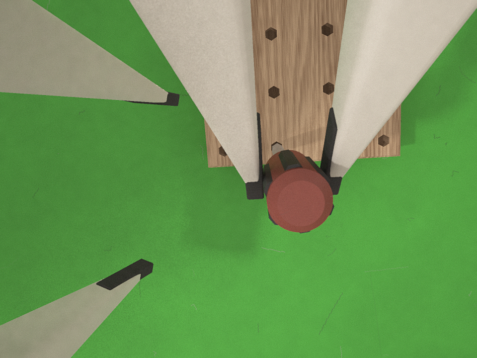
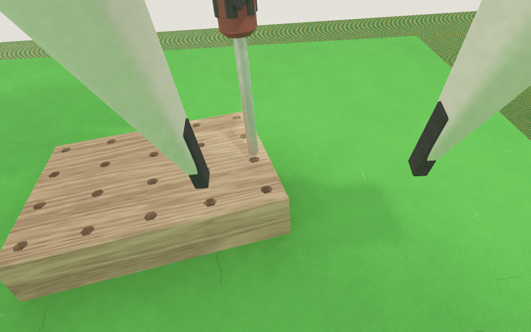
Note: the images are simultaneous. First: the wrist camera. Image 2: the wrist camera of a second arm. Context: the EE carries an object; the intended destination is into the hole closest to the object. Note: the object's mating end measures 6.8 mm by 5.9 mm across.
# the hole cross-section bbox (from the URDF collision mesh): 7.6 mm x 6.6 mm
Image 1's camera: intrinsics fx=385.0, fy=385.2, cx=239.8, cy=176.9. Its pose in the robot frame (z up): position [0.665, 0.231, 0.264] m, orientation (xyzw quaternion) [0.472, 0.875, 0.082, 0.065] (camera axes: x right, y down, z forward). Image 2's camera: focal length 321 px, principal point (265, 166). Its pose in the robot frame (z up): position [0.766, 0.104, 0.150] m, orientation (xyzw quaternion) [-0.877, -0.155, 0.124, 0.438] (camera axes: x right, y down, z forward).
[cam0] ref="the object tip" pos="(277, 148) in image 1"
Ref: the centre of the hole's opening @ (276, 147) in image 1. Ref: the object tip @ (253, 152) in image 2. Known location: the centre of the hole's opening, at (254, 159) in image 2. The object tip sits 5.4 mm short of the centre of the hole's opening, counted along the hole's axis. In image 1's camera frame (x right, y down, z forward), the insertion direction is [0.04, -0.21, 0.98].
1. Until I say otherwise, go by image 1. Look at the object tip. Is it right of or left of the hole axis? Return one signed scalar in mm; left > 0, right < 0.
0.0
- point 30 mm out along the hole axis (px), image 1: (279, 154)
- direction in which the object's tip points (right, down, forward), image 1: [0.04, -0.21, 0.98]
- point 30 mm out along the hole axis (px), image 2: (249, 119)
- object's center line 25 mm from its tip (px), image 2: (249, 118)
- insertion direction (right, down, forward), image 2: [0.08, 0.81, 0.59]
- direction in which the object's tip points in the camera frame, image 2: [0.08, 0.81, 0.59]
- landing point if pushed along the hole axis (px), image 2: (254, 159)
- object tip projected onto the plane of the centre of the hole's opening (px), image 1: (276, 147)
